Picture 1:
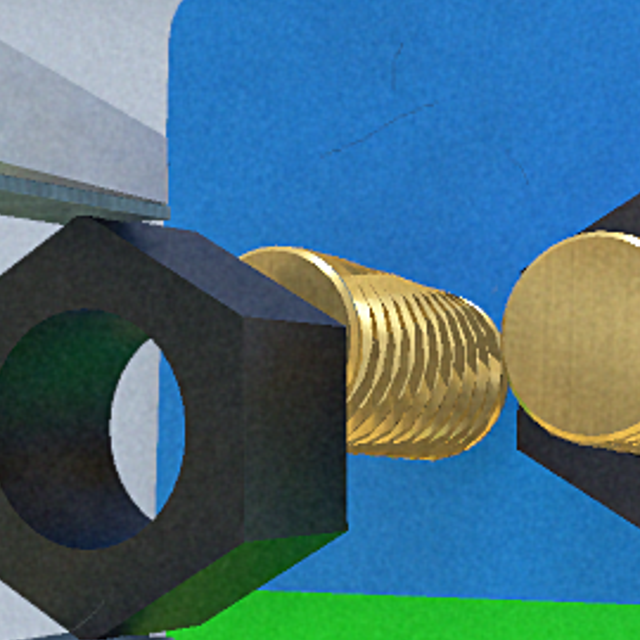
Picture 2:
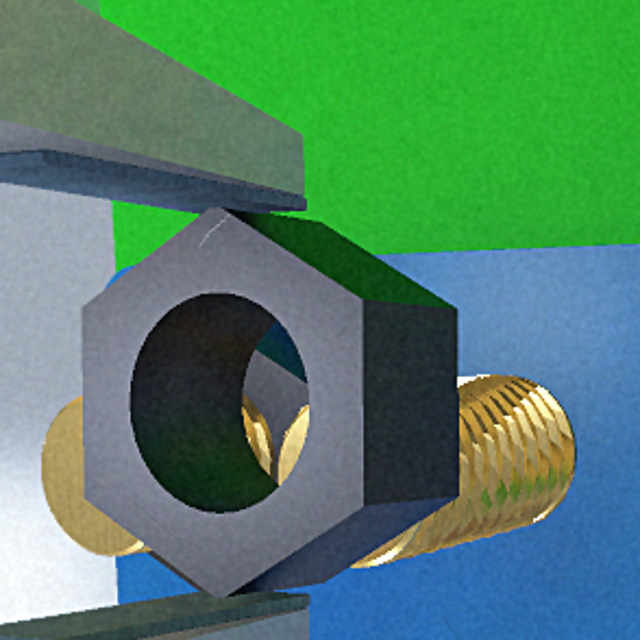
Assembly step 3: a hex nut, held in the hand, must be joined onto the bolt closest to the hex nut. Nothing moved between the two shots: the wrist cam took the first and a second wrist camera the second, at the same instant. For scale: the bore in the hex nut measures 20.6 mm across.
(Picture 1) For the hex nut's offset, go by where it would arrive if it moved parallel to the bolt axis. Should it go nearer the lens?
Yes
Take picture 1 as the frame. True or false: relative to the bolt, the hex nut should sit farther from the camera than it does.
False
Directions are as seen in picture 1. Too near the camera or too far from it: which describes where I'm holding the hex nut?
Too far from it.
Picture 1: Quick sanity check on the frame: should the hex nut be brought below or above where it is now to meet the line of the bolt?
Above
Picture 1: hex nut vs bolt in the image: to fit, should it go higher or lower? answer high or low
high
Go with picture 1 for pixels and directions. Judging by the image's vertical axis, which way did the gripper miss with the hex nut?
Down
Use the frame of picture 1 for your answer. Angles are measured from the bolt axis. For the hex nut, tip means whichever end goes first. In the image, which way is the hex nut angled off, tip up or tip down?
Tip up
